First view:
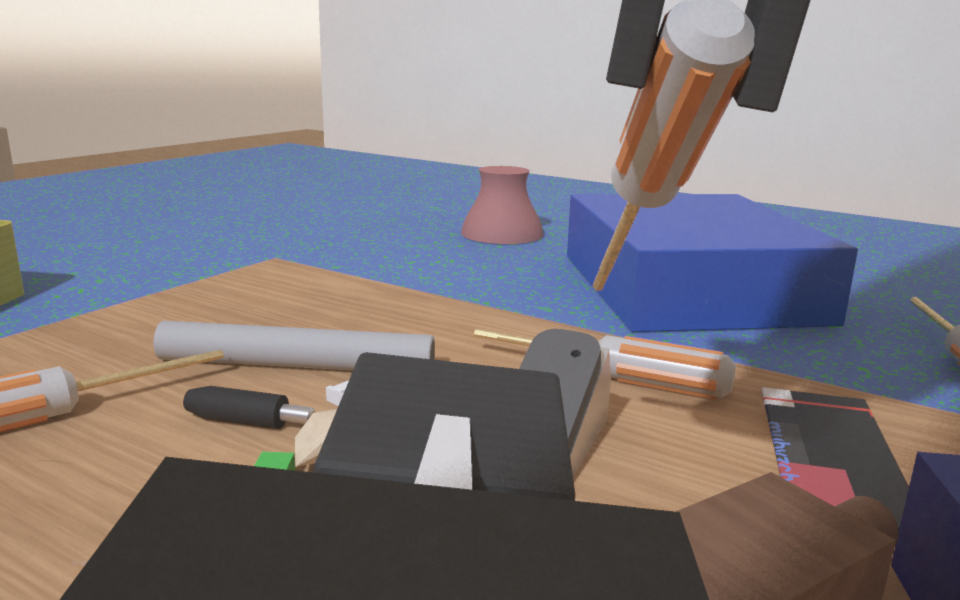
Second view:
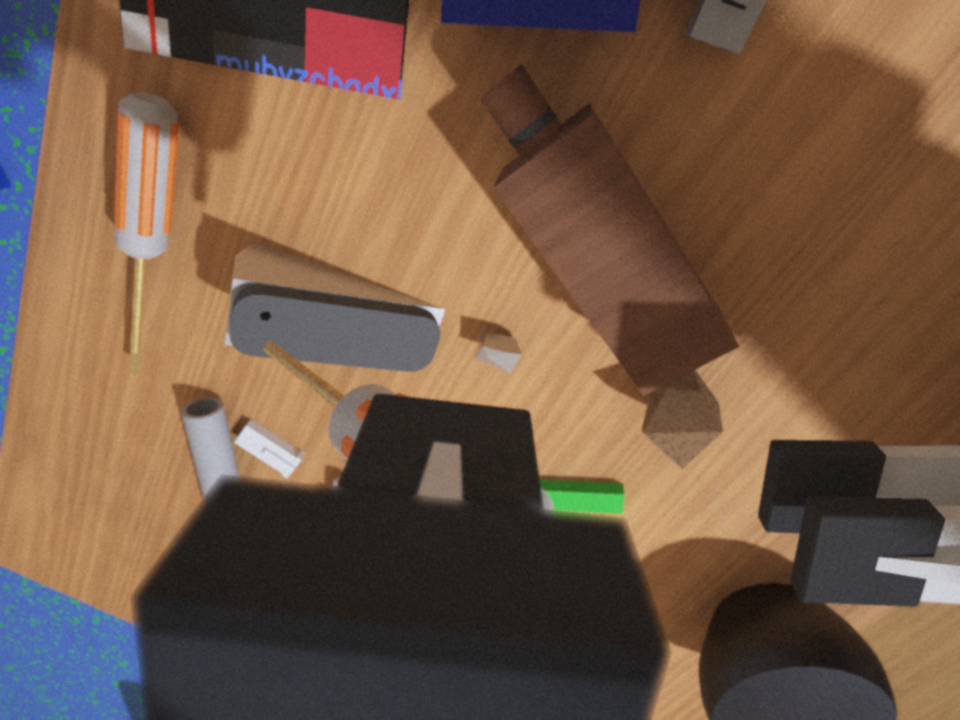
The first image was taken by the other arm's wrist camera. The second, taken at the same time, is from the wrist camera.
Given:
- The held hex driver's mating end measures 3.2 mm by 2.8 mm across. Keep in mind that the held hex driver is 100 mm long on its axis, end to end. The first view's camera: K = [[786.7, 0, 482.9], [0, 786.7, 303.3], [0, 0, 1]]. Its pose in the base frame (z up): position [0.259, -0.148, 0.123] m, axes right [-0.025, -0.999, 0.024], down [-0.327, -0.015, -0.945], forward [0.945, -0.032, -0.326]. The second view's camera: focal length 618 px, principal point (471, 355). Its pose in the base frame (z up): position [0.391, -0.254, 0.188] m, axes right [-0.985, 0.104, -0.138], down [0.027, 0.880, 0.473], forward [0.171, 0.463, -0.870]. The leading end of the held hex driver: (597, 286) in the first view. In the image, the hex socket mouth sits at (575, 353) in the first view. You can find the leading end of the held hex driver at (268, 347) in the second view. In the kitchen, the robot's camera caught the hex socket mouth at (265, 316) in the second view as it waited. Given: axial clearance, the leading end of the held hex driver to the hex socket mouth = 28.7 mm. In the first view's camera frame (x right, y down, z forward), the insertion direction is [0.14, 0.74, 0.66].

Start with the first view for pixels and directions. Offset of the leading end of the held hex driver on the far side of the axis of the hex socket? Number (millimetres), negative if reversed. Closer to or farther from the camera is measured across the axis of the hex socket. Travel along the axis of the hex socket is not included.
-2.2
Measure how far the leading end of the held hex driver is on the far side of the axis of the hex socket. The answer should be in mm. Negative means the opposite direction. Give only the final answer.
-2.2
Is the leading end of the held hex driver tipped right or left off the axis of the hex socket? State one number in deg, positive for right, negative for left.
-12
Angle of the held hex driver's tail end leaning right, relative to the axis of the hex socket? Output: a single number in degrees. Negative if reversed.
12
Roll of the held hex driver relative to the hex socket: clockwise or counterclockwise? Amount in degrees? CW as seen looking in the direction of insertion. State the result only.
counterclockwise, 1 deg
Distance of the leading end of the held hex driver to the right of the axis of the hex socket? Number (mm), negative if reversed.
7.8
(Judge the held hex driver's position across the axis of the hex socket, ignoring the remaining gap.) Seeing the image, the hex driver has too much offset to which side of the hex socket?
The right
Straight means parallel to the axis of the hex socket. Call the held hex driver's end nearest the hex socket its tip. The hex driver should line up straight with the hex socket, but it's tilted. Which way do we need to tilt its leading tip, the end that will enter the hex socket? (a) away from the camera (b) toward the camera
b
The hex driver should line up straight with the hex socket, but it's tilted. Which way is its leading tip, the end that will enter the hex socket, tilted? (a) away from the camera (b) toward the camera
a
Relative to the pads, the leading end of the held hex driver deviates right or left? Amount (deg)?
left, 4 deg
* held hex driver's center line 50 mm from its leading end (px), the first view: (642, 186)
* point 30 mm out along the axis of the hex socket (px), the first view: (569, 279)
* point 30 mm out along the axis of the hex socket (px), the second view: (266, 375)
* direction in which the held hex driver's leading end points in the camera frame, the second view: [-0.60, -0.28, 0.75]
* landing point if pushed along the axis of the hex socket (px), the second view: (267, 292)
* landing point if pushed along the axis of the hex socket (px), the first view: (601, 356)
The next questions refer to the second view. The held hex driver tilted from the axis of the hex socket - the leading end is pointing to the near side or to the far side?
far side
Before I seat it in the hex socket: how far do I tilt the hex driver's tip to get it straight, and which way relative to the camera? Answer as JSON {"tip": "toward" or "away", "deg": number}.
{"tip": "toward", "deg": 17}
